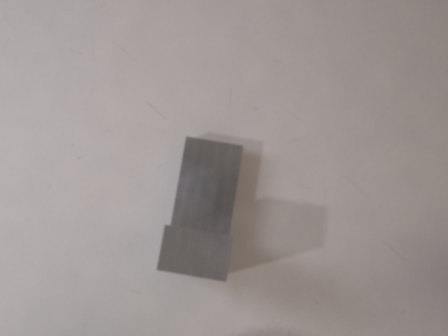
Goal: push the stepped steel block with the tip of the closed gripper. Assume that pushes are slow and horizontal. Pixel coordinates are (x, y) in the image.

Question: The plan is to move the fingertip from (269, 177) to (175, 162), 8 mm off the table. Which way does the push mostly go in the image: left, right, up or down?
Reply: left

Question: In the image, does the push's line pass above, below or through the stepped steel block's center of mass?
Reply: Above it

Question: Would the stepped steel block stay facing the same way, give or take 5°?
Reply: No
